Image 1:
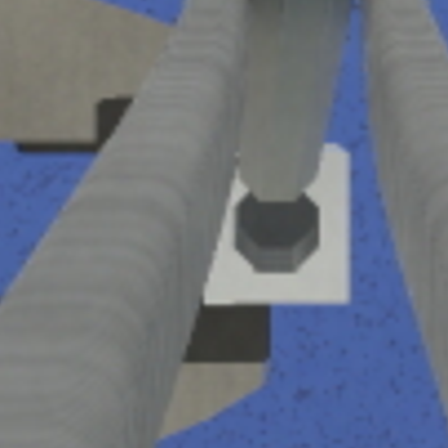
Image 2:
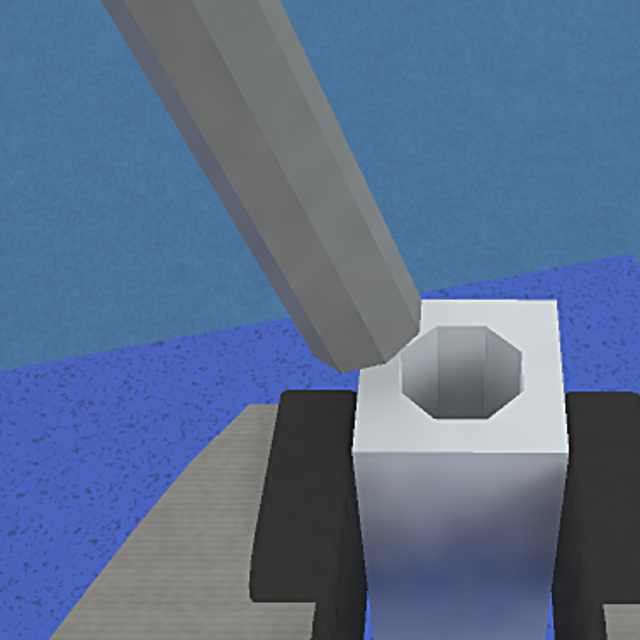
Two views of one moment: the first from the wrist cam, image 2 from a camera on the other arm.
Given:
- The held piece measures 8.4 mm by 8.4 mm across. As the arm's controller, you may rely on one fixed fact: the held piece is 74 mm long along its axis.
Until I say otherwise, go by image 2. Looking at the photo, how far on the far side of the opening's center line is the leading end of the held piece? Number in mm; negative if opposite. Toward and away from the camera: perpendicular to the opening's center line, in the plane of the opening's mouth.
0.5
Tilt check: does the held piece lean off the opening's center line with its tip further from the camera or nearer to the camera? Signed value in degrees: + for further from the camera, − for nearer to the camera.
-4
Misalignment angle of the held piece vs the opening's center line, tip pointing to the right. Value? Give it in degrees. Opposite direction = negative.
18
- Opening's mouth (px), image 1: (276, 227)
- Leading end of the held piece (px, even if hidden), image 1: (277, 164)
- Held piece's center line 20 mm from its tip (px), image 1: (285, 105)
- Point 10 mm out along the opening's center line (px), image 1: (276, 234)
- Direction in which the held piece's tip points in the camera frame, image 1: [-0.05, 0.48, 0.88]
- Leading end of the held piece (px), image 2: (370, 331)
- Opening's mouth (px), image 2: (461, 370)
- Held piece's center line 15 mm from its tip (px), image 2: (287, 176)
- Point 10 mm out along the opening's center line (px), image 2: (461, 277)
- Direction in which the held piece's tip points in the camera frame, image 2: [0.30, 0.69, 0.66]
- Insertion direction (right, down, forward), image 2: [-0.01, 0.70, 0.72]
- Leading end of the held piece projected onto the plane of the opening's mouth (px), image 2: (373, 369)
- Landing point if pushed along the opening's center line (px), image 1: (277, 162)
